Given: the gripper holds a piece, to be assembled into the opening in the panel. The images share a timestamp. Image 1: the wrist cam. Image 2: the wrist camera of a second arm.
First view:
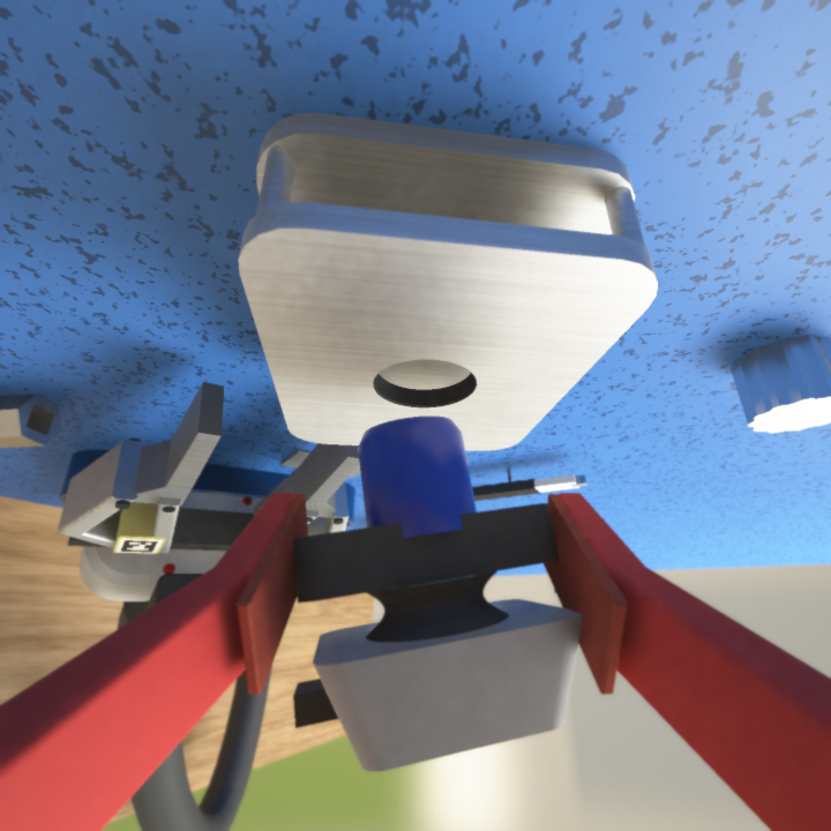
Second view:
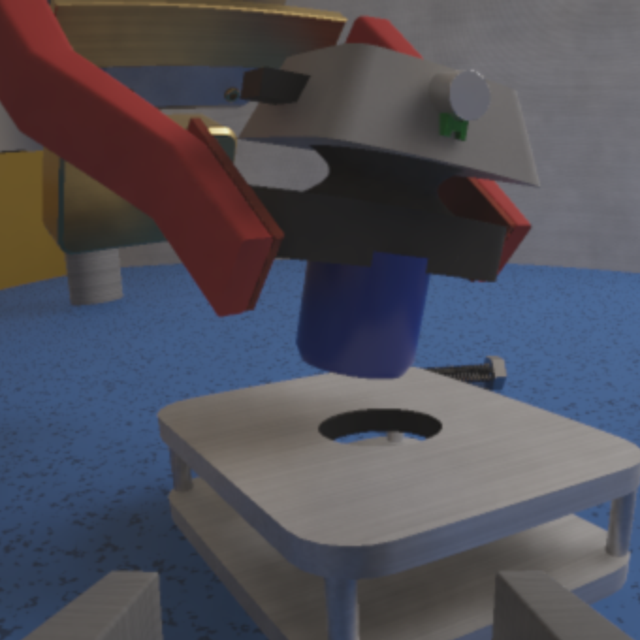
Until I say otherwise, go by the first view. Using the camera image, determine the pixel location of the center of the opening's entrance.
(424, 386)

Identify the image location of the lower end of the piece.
(408, 430)

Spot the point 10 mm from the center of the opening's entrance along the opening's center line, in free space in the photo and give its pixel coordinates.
(425, 421)

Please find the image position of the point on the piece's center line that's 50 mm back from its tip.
(442, 659)

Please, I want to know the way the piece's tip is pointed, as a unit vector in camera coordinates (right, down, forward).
[-0.15, -0.95, 0.28]

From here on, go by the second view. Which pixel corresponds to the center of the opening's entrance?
(380, 425)

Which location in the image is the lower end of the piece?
(352, 363)

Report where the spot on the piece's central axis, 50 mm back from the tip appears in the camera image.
(392, 124)

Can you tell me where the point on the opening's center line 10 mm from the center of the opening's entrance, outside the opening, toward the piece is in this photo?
(379, 380)

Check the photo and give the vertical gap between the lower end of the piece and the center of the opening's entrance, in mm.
13.6 mm

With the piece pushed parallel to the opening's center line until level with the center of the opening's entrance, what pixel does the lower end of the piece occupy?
(355, 426)

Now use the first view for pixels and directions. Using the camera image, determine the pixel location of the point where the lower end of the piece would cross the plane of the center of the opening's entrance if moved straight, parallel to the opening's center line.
(408, 379)

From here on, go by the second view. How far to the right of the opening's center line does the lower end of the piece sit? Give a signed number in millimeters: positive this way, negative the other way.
-5.3

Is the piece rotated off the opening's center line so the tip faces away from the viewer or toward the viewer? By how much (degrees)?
Away, 1 degree

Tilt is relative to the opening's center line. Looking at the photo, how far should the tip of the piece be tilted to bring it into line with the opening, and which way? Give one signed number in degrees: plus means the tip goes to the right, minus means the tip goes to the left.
11°

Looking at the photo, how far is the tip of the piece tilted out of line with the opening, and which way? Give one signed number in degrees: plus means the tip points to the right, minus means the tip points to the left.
-11°

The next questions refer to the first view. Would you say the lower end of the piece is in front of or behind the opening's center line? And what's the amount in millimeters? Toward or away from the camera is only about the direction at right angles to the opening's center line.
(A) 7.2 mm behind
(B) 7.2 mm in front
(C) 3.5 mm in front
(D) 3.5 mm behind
C
